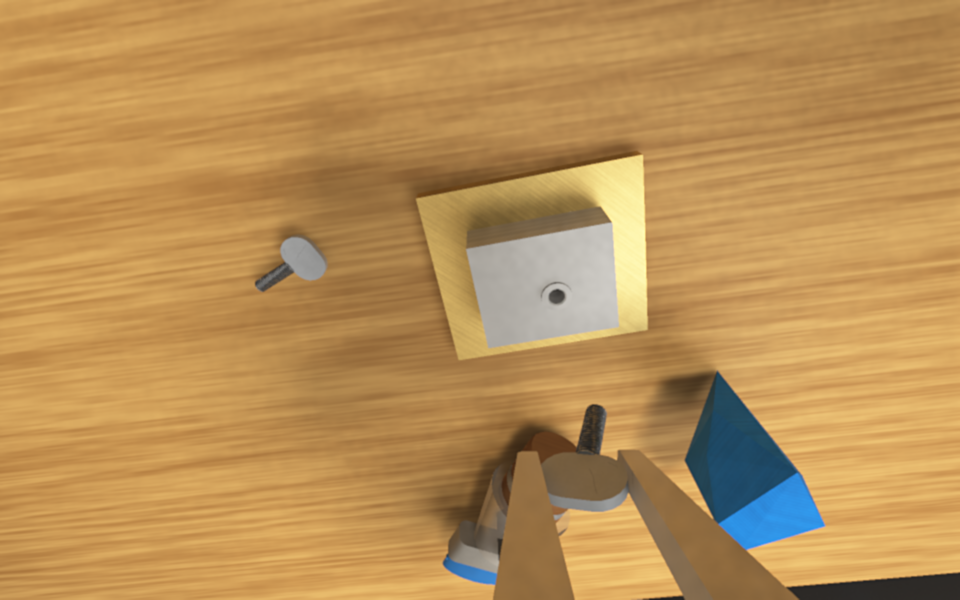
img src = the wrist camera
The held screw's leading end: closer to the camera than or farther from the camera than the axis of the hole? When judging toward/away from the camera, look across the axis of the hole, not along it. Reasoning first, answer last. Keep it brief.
Tip at [596, 412], hole at [556, 297]
Gap along the axis ≈ 50.5 mm
Pushed straight in, it lands at [562, 305]
Its miss has a component of 9.7 px farther from the camera
Scale that way ≈ 2.65 px/mm
Offset = 9.7 / 2.65 = 3.7 mm
So: farther
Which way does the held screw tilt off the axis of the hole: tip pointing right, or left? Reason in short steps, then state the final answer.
Tip at [596, 412]
20 mm back along its center line: [583, 474]
If it were straight, that would be at [618, 482]
The difference has a component of 31.4 px left
At about 5.12 px/mm, that's 31.4 / 5.12 = 6.1 mm
Its rear end leans asin(6.1 / 20) = 18° that way, so its tip points right
So: right
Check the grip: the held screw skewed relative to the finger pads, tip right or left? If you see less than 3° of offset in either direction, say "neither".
right
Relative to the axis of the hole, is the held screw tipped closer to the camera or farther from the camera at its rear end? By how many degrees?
9° closer
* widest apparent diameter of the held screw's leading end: 21 px
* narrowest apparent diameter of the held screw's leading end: 16 px
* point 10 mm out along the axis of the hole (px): [561, 312]
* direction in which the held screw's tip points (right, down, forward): [0.34, -0.42, 0.84]
